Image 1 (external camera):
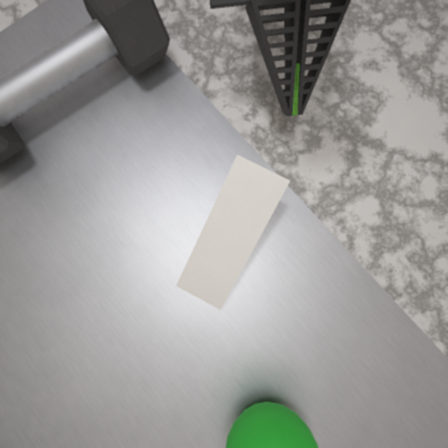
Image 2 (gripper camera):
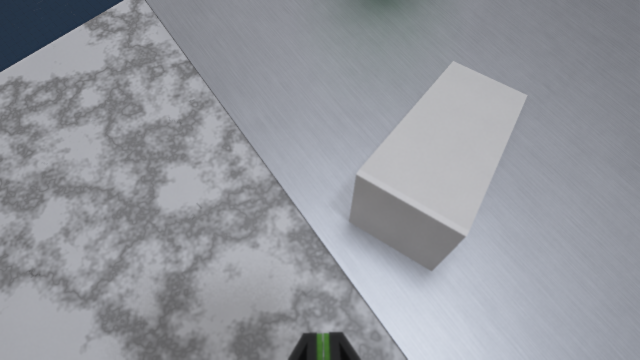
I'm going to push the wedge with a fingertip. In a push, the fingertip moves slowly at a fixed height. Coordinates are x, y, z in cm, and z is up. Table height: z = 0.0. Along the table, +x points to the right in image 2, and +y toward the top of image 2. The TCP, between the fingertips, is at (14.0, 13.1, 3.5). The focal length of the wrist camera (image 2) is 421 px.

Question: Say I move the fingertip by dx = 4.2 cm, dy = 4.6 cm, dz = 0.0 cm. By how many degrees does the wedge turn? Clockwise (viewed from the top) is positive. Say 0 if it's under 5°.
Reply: -11

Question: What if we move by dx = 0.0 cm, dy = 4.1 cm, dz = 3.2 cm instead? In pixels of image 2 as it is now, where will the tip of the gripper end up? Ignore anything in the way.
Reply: (322, 160)

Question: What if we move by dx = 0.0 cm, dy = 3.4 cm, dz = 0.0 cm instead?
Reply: (322, 228)

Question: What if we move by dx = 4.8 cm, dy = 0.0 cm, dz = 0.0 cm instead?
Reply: (498, 346)
